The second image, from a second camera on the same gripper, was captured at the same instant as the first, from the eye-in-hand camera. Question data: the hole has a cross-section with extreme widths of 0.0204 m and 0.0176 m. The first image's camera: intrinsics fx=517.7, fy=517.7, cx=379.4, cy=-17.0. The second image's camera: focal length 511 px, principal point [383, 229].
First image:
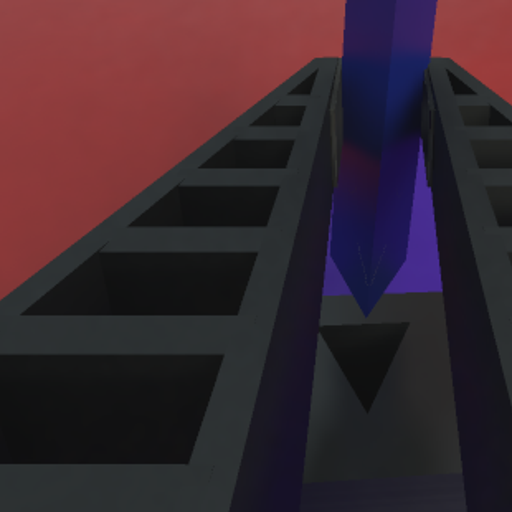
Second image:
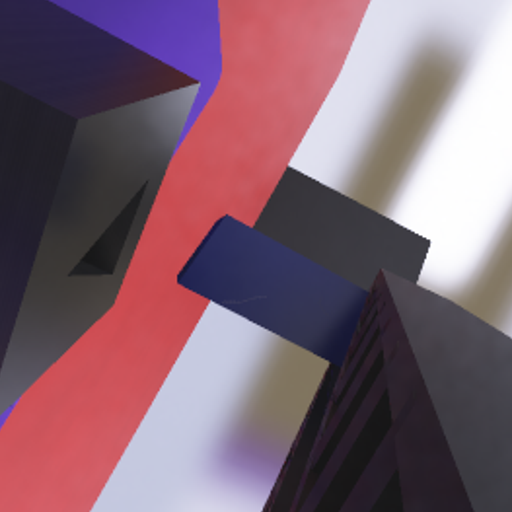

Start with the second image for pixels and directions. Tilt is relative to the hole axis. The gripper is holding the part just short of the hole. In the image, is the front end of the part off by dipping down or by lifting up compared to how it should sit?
up

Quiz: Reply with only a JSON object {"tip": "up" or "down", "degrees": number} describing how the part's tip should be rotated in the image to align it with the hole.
{"tip": "down", "degrees": 2}

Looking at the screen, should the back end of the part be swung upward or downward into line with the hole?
upward

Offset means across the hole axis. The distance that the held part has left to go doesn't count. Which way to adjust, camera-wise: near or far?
Near.

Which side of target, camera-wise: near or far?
Far.

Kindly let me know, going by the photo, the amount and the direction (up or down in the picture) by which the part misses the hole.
Up, 3.3 mm
